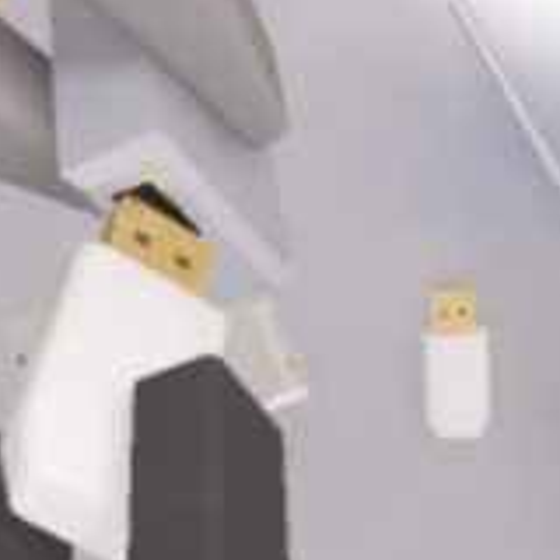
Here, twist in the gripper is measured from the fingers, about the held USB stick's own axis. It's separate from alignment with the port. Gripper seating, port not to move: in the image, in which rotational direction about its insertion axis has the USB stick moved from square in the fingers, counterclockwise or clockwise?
Counterclockwise
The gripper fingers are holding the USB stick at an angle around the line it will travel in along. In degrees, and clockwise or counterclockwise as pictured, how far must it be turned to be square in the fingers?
28.7 degrees, clockwise
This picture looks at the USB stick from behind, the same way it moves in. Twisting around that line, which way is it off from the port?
Counterclockwise.
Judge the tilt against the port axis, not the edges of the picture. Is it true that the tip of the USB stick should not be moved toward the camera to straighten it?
No
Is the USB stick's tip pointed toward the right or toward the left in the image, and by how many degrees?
Toward the right, 13.7°
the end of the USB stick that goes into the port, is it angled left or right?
right
